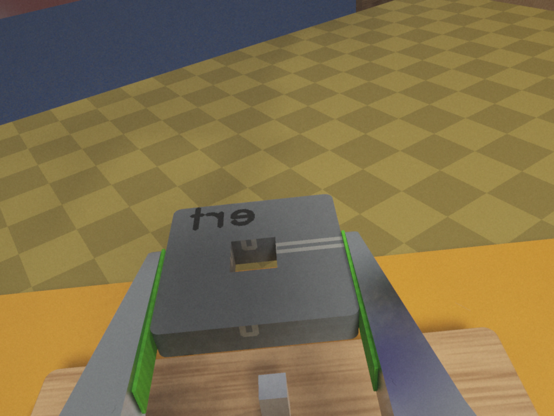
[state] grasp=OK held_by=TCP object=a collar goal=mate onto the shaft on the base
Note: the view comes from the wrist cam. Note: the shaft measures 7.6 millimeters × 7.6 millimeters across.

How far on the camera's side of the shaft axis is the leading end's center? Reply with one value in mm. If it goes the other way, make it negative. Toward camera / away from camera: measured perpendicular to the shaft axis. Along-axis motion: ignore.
0.3
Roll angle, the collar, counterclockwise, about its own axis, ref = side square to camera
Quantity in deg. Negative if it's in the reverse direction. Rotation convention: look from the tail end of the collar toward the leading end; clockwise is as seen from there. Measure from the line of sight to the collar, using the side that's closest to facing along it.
-6
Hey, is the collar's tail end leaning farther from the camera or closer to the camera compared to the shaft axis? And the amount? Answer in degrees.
0°
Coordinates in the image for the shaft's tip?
(272, 386)
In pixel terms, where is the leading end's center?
(257, 277)
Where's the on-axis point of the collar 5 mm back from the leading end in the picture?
(254, 260)
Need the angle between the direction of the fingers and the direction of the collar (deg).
90°
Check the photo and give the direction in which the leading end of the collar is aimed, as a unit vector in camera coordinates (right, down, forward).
[0.10, 0.80, 0.59]
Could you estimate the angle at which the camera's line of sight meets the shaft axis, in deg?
34°
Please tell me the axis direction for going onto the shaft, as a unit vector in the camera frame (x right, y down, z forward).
[0.10, 0.80, 0.60]
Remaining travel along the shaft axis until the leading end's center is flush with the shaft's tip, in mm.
41.2 mm
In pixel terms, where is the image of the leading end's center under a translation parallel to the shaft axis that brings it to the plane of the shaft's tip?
(275, 386)
